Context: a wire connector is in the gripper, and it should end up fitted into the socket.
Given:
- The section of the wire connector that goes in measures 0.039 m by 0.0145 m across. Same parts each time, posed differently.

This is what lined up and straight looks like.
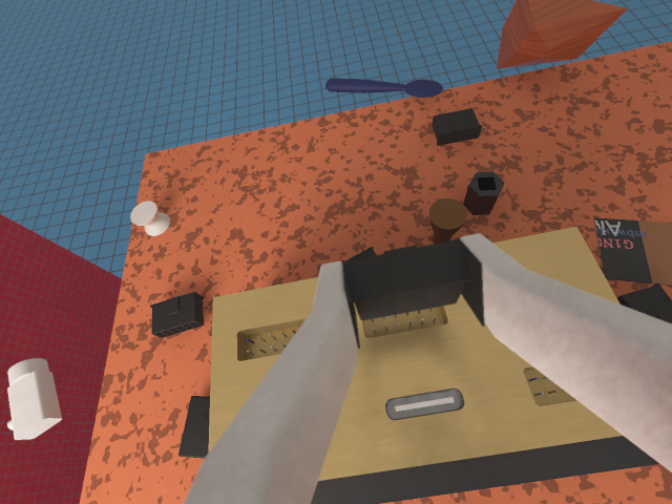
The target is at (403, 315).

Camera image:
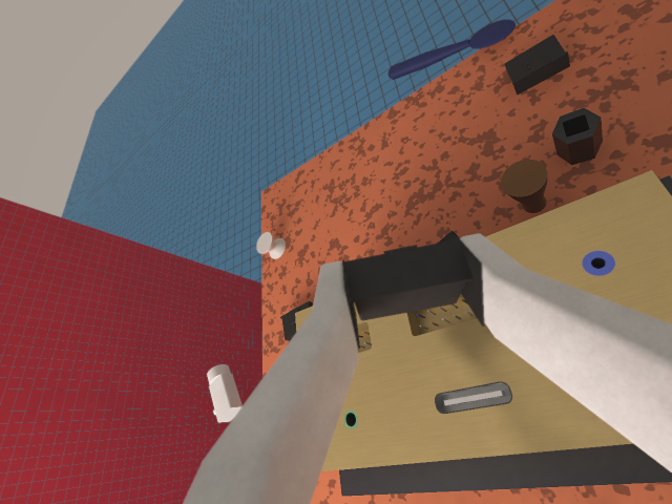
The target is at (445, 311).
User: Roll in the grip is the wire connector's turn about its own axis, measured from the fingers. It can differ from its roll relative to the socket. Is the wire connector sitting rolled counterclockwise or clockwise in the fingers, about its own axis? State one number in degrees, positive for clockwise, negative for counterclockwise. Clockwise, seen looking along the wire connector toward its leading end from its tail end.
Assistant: 0

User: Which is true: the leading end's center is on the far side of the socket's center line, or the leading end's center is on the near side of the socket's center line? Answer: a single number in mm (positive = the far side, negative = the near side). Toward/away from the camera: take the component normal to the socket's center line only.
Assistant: 1.9

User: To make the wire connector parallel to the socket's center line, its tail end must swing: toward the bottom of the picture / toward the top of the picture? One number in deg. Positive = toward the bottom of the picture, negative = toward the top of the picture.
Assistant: 18

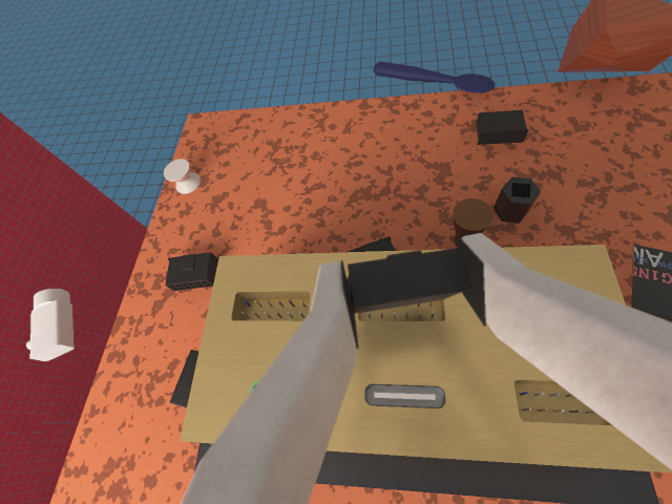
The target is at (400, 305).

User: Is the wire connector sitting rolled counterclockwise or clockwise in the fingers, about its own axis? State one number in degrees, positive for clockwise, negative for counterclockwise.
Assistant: 1

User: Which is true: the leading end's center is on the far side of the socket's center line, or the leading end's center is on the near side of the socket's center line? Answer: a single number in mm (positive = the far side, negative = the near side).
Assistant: -0.6

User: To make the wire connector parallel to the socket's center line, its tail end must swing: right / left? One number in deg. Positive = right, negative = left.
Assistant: -11

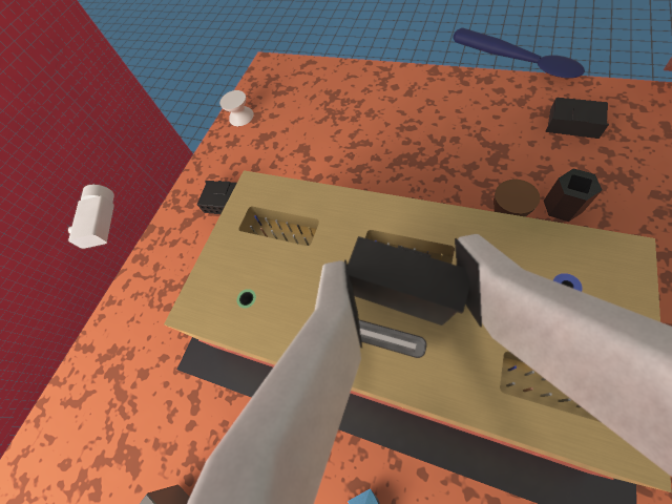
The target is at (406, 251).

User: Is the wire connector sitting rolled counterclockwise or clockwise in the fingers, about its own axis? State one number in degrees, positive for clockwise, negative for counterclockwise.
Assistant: 29

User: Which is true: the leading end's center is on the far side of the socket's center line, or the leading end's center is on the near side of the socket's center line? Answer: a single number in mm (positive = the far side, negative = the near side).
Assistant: -21.4

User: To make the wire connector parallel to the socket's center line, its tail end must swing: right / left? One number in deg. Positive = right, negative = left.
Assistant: -5

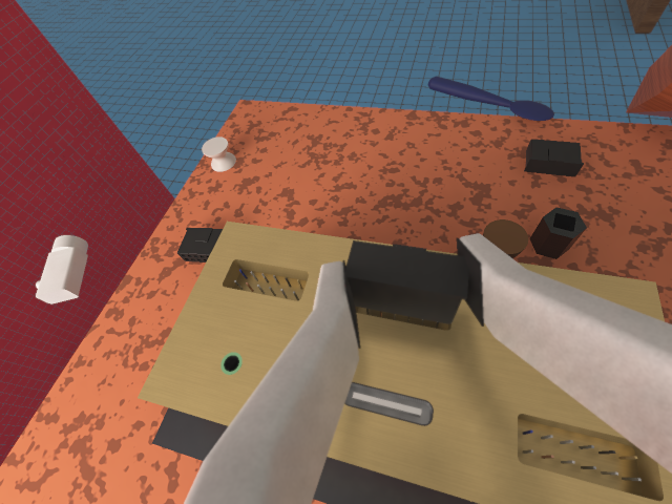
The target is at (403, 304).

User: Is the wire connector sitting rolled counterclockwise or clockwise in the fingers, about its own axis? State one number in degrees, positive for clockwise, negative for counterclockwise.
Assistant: 22

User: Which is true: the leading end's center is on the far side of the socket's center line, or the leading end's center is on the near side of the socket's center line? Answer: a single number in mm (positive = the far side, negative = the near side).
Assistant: -0.2

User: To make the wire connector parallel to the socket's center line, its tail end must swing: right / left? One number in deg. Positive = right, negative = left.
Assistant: 0

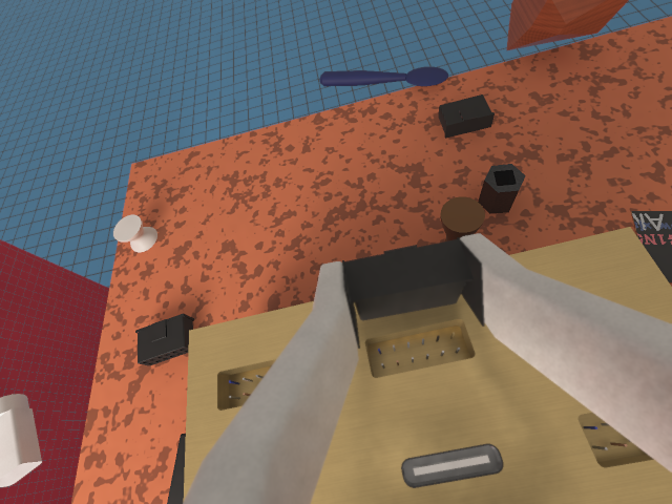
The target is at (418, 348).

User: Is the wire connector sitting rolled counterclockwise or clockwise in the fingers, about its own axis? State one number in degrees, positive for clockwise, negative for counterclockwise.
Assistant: 0

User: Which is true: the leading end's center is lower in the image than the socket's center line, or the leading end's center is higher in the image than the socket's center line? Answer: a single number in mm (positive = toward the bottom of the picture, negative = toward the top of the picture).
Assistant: -20.3

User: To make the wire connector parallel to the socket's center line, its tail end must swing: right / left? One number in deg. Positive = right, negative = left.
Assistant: -2

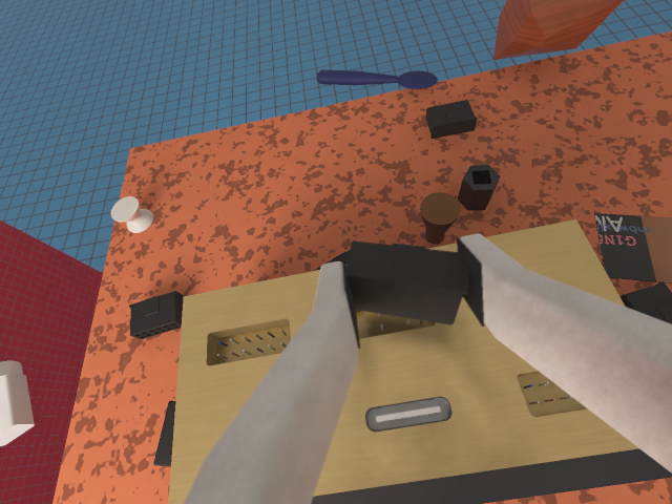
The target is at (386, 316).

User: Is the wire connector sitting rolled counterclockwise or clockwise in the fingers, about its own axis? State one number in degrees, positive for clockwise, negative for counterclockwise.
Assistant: 20

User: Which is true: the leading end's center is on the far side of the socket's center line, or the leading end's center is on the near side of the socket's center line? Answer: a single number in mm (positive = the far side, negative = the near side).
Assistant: 2.1

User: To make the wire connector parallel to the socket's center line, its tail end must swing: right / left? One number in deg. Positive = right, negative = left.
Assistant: -1

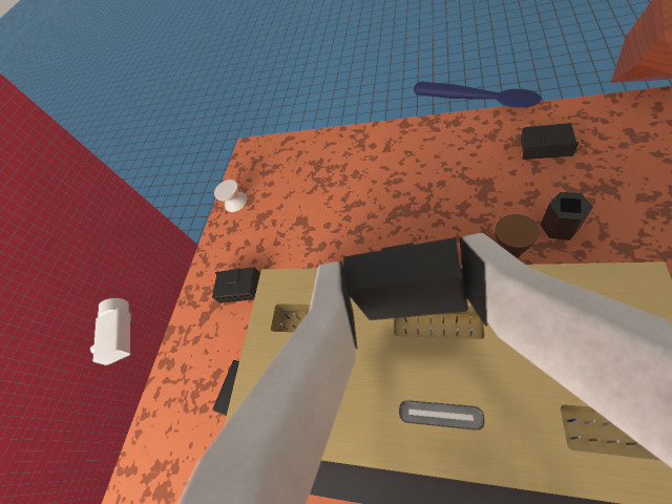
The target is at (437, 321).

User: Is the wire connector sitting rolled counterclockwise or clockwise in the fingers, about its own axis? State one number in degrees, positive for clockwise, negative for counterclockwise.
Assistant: 12

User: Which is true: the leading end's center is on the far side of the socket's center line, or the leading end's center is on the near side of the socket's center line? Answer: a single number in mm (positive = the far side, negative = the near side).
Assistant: -0.5

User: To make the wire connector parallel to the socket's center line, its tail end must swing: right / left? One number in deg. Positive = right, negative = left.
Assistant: 9
